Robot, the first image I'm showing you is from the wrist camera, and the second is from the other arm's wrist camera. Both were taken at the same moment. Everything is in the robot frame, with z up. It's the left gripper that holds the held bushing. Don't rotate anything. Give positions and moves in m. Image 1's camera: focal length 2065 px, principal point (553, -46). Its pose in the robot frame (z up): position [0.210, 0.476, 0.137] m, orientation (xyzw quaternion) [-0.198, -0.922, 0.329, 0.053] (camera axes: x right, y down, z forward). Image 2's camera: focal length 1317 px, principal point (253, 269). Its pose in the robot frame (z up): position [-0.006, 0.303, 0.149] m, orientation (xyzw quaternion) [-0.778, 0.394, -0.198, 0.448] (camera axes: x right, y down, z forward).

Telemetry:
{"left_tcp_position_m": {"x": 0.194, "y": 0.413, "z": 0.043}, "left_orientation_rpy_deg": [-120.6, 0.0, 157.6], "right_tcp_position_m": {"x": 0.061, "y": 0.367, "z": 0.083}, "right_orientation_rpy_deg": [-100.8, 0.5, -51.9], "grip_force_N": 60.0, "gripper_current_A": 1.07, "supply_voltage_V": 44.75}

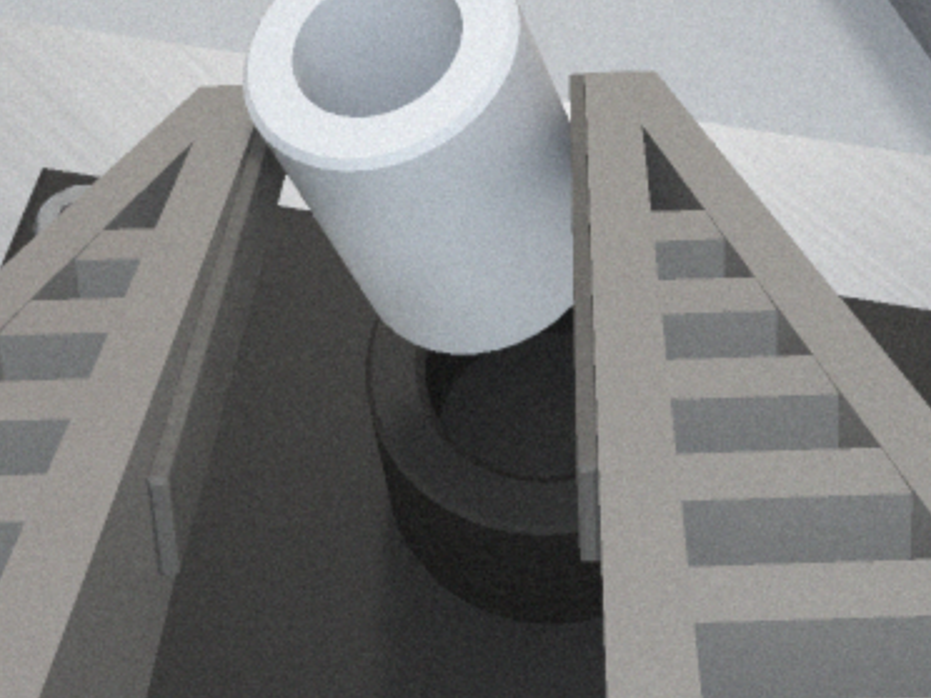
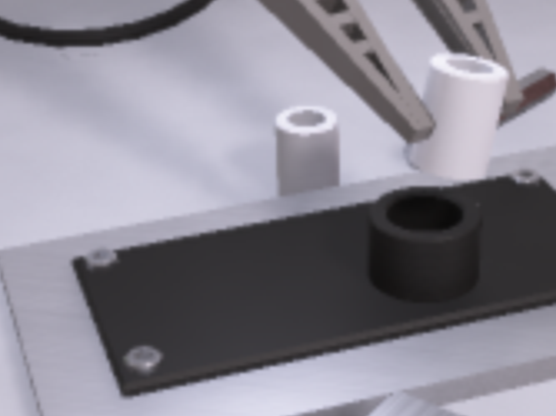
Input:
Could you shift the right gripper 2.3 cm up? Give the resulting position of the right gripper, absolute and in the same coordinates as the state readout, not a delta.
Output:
{"x": 0.061, "y": 0.367, "z": 0.106}

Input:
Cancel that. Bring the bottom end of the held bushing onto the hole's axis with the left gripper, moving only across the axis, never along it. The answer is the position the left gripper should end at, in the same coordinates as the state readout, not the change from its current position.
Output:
{"x": 0.192, "y": 0.417, "z": 0.043}
